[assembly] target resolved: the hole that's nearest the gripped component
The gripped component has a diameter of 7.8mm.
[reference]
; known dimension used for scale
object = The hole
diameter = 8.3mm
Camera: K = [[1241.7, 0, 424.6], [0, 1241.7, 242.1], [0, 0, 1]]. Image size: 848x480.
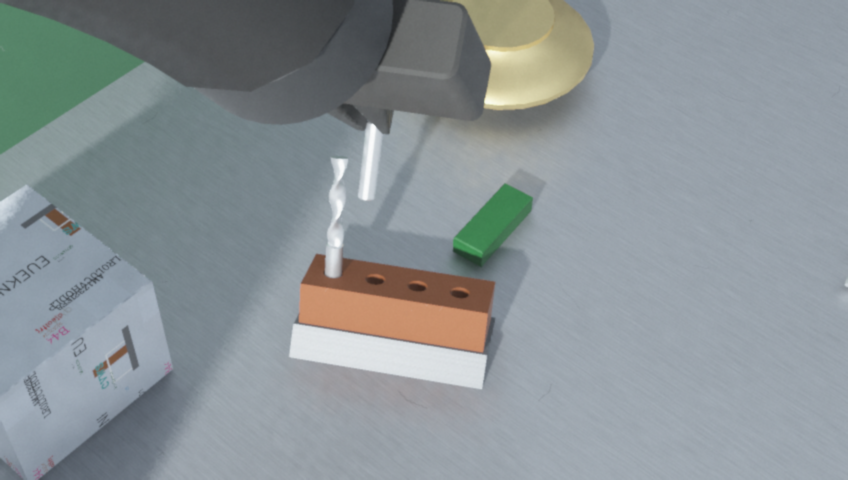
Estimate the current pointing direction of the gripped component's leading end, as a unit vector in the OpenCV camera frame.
[-0.13, 0.95, 0.30]
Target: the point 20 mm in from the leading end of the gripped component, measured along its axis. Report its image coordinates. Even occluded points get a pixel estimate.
(371, 155)
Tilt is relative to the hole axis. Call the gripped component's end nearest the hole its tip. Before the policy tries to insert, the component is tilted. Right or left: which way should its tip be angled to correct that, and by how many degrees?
Right, 3 degrees
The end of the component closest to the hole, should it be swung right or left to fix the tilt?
It should be swung right.
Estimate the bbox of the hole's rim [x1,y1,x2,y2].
[366, 274, 384, 284]
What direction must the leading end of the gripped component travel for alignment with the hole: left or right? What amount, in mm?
Right, 7 mm
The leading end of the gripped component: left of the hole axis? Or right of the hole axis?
Left
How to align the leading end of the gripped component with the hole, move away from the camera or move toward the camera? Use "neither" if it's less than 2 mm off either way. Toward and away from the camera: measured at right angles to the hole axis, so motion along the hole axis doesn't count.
neither
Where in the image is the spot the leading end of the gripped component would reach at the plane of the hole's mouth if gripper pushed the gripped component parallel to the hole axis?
(361, 278)
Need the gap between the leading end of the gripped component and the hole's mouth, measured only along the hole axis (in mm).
42 mm
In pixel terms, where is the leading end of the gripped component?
(366, 198)
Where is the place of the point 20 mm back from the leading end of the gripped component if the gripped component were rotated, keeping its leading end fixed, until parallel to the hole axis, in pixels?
(368, 158)
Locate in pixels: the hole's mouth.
(375, 279)
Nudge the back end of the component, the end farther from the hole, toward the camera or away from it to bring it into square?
Toward the camera
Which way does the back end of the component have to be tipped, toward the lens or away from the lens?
Toward the lens
